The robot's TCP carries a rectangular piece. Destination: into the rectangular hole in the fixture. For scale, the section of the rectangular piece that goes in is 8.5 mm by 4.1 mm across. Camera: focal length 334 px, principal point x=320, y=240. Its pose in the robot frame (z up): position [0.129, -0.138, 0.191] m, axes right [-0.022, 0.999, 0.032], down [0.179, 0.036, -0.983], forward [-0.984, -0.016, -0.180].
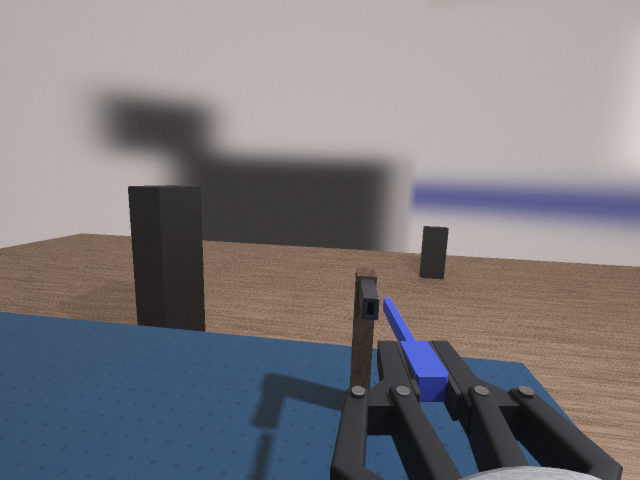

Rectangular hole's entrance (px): x=370, y=309
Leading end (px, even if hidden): x=386, y=303
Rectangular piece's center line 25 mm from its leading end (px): x=394, y=319
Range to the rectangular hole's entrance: 22.3 cm
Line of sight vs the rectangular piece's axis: 23.1 degrees
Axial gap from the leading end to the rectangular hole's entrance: 5.8 mm
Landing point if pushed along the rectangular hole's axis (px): x=385, y=300
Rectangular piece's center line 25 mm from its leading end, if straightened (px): x=392, y=320
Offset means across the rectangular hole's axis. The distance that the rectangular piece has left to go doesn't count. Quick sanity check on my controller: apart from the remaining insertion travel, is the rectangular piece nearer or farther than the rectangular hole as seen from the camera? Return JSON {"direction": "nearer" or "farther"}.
{"direction": "nearer"}
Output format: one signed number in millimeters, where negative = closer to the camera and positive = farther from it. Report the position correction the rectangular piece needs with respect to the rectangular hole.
3.3
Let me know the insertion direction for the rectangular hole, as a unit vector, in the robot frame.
[-1.00, 0.05, 0.00]
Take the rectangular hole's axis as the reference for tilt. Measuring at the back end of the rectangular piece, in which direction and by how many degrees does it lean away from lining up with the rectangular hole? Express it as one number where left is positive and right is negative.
-3.7°
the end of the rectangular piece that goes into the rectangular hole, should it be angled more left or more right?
right
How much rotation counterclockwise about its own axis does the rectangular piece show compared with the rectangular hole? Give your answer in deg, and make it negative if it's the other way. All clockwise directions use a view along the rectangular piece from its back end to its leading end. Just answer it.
+2.1
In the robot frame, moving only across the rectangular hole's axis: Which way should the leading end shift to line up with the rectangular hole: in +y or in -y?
-y
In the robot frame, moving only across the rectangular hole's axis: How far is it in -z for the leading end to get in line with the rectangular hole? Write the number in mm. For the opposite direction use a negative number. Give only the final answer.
+6.4
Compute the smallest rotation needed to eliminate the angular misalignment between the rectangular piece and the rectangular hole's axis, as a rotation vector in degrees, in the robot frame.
[0, 1, -4]
